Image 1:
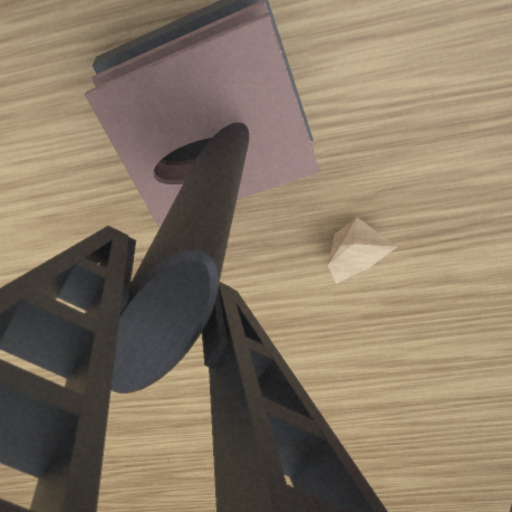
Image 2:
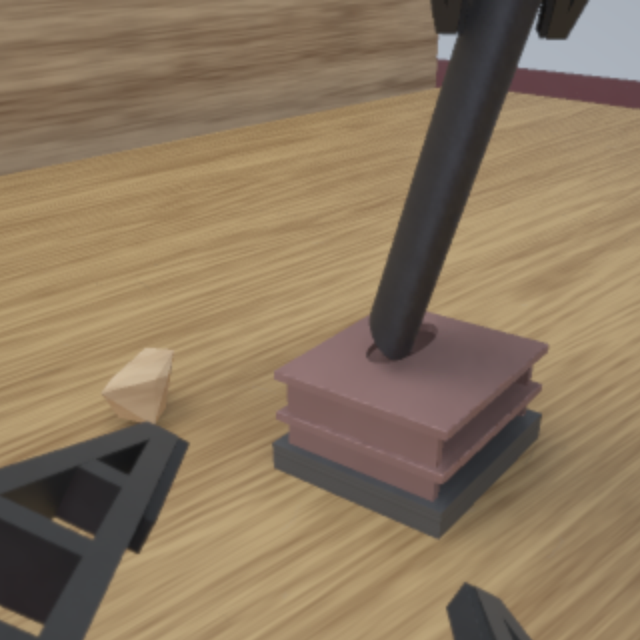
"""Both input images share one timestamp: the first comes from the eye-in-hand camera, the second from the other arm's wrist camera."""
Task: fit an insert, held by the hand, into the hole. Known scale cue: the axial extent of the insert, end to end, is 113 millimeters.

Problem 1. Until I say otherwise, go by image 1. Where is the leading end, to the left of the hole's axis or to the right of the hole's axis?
right

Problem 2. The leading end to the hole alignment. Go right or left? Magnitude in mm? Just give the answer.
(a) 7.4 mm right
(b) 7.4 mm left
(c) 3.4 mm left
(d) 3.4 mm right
b

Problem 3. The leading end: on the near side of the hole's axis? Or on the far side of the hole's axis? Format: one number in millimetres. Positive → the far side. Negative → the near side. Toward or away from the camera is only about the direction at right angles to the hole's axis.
-2.9

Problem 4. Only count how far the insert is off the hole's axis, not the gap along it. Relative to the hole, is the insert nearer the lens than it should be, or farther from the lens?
Nearer

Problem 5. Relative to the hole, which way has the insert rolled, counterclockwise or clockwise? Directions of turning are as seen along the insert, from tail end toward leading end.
counterclockwise

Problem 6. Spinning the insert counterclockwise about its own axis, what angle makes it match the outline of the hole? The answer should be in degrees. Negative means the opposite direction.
-37

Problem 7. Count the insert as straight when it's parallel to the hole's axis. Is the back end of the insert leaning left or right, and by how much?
Left, 7°

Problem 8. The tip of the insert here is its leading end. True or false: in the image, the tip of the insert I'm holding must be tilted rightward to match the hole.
False

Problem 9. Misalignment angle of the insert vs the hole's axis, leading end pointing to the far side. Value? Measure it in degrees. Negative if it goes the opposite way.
15

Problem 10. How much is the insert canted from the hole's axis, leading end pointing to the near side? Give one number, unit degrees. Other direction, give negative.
-15

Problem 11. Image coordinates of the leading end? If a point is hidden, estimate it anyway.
(217, 164)

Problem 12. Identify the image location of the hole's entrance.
(197, 161)

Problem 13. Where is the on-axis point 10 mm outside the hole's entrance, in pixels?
(197, 175)

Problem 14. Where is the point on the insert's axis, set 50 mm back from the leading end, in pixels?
(199, 210)

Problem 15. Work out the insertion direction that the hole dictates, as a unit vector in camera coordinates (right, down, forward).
[0.07, -0.61, 0.79]

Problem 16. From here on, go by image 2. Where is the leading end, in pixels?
(390, 330)

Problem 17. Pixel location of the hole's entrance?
(402, 342)

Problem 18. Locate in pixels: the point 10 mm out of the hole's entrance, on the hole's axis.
(404, 314)

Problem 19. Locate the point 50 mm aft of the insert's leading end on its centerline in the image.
(441, 183)

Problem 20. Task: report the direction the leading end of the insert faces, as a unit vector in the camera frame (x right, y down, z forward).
[-0.21, 0.69, 0.69]

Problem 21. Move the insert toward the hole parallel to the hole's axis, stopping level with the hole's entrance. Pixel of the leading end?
(389, 350)

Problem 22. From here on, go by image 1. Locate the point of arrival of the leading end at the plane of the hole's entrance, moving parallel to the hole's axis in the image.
(217, 154)

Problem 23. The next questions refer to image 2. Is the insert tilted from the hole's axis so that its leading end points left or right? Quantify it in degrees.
left, 14 degrees
